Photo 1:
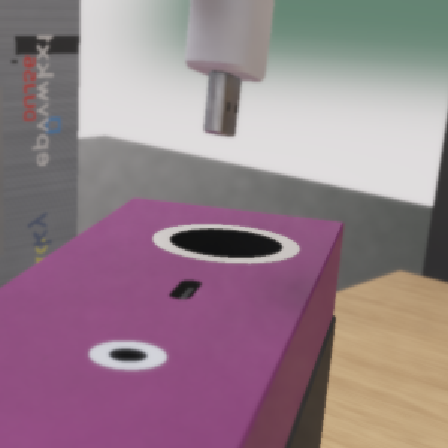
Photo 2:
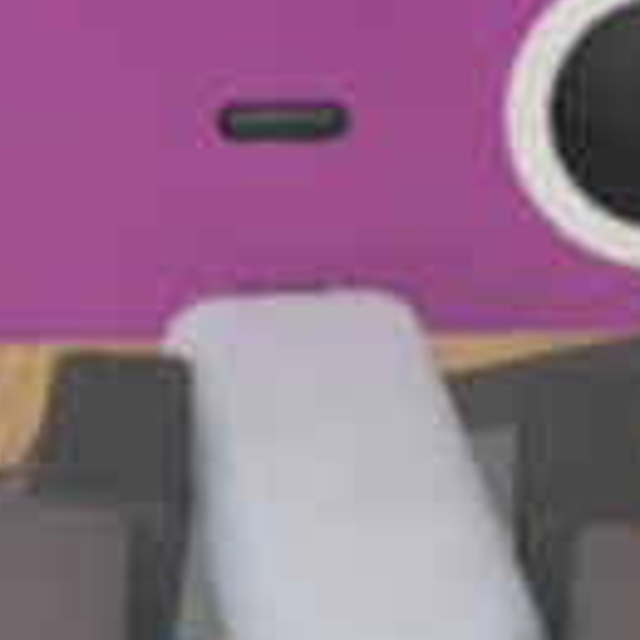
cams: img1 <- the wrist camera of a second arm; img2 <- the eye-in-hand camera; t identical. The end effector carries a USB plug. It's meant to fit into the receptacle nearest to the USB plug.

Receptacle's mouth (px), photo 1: (185, 289)
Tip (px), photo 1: (219, 135)
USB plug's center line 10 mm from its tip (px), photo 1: (228, 47)
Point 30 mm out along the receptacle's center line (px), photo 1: (201, 41)
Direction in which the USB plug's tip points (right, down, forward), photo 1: [-0.11, 0.97, 0.22]
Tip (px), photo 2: (273, 298)
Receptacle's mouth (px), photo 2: (283, 121)
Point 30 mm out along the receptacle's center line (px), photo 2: (262, 332)
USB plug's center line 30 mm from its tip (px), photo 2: (356, 550)
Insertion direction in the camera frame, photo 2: [0.01, -0.35, 0.94]
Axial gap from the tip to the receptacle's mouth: 19.6 mm
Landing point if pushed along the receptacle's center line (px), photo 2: (286, 163)
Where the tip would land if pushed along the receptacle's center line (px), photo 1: (208, 292)
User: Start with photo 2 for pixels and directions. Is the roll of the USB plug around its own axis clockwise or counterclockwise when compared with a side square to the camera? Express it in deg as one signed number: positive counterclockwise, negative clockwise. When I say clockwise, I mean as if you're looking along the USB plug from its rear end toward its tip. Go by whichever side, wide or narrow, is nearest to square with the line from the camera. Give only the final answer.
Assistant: -18
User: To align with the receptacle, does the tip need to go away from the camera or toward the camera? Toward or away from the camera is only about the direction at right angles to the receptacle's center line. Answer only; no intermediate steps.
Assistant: Toward
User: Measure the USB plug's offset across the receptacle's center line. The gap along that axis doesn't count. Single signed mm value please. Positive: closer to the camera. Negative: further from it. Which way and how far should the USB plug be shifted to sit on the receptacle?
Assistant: 2.9
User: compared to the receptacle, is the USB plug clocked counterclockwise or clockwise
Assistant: clockwise
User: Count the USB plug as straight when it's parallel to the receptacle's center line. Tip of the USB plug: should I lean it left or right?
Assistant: Right.
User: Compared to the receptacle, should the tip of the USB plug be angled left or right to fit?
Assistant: Right.
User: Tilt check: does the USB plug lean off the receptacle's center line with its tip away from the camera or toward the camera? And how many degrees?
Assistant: Away, 1°
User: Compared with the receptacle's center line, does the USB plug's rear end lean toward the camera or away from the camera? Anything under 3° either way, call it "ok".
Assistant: ok
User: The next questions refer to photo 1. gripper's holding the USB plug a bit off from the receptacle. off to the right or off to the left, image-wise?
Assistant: to the right
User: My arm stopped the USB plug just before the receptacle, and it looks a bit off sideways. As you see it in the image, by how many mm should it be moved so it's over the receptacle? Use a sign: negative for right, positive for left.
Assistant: +2.9 mm
